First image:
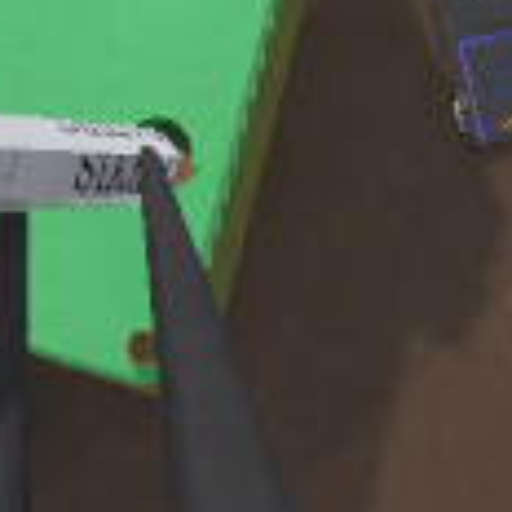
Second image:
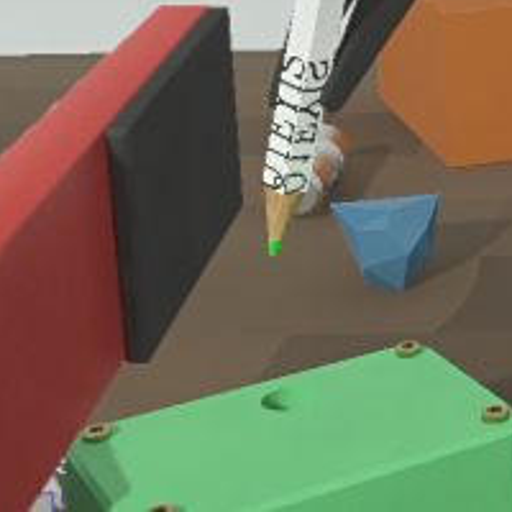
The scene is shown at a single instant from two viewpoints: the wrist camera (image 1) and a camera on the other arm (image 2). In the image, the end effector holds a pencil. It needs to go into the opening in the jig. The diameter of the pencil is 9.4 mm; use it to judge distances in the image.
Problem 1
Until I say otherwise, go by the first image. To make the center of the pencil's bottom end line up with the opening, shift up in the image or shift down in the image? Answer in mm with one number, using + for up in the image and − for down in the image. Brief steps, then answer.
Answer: Leading end at (195, 169), opening at (157, 152)
Gap along the axis ≈ 24.9 mm
Pushed straight in, it lands at (203, 171)
Its miss has a component of 19.3 px down in the image
Scale that way ≈ 7.05 px/mm
Offset = 19.3 / 7.05 = 2.7 mm
Final answer: 2.7
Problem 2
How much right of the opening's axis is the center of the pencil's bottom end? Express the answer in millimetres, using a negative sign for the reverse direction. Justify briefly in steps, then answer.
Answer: Leading end at (195, 169), opening at (157, 152)
Gap along the axis ≈ 24.9 mm
Pushed straight in, it lands at (203, 171)
Its miss has a component of 45.4 px right
Scale that way ≈ 6.82 px/mm
Offset = 45.4 / 6.82 = 6.7 mm
Final answer: 6.7
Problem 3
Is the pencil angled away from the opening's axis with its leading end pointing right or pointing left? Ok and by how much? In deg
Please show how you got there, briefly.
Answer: Leading end at (195, 169)
50 mm back along its center line: (8, 163)
If it were straight, that would be at (173, 164)
The difference has a component of 167.6 px left
At about 10.18 px/mm, that's 167.6 / 10.18 = 16.5 mm
Its back end leans asin(16.5 / 50) = 19° that way, so its leading end points right
Final answer: 19° right
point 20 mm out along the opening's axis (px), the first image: (147, 148)
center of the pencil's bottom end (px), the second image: (272, 254)
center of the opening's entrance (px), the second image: (288, 398)
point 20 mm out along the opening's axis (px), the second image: (284, 292)
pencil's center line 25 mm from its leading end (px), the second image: (295, 136)
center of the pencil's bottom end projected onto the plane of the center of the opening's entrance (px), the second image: (278, 384)
